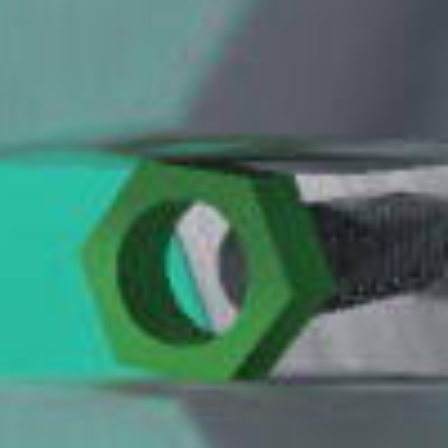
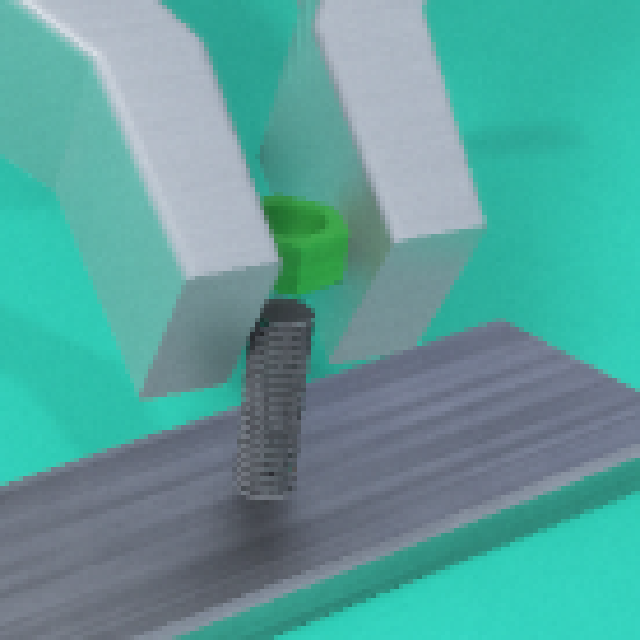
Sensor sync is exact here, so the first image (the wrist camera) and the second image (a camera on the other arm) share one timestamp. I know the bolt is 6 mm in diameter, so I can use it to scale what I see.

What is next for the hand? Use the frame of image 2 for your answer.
It's lined up and straight, so push it straight on.
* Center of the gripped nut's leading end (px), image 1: (230, 265)
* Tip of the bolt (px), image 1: (267, 266)
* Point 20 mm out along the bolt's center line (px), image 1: (61, 304)
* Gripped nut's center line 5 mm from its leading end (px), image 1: (181, 273)
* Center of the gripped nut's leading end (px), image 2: (283, 270)
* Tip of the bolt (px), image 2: (283, 310)
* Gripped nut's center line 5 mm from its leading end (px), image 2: (289, 220)
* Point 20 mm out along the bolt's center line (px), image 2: (306, 104)
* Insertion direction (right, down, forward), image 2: [-0.02, 0.87, 0.50]
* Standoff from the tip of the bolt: 4 mm
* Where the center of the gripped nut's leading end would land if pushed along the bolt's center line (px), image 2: (279, 311)
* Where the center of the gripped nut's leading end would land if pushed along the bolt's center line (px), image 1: (266, 259)
